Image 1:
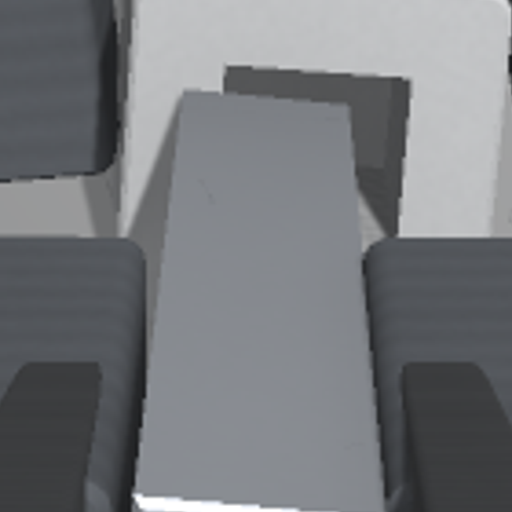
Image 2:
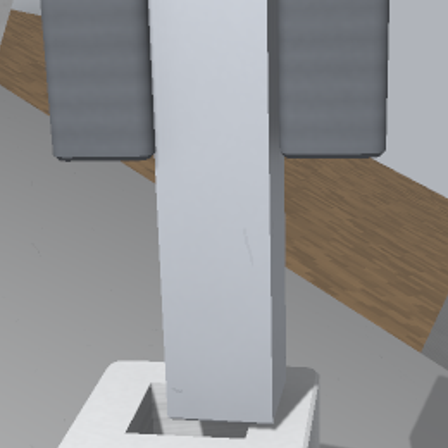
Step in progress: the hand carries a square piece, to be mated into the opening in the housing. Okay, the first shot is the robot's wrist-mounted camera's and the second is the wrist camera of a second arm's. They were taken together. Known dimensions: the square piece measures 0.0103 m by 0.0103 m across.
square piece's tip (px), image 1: (257, 173)
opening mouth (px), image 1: (311, 160)
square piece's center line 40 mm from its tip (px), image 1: (251, 477)
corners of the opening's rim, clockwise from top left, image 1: (224, 64), (412, 78), (395, 254), (211, 241)
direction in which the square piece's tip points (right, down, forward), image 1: [-0.01, -0.21, 0.98]
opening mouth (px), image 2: (195, 409)
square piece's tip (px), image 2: (229, 400)
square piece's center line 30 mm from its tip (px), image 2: (220, 102)
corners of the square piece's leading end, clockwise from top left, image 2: (189, 377), (286, 382), (272, 426), (167, 420)
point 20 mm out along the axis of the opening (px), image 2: (187, 217)
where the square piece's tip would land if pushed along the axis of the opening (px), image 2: (229, 406)
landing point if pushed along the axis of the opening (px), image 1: (257, 169)
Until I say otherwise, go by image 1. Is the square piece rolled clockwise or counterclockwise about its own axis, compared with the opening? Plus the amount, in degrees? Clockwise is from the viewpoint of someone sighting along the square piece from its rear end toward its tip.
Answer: clockwise, 2°
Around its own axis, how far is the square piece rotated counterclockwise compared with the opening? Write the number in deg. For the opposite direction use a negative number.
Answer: -2
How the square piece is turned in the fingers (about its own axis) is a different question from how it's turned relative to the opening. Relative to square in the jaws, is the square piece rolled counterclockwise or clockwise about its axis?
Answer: clockwise
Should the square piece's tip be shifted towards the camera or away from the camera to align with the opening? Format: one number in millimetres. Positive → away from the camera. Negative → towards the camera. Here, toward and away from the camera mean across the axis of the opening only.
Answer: -0.5
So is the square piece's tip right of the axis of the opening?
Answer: no
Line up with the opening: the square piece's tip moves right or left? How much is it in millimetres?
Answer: right, 3.4 mm
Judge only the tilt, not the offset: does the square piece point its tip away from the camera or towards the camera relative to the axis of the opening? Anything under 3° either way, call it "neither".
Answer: neither
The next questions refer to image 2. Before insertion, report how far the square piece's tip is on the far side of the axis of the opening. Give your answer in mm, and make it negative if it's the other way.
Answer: +0.2
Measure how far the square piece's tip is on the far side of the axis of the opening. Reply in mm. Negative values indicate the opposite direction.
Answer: +0.2
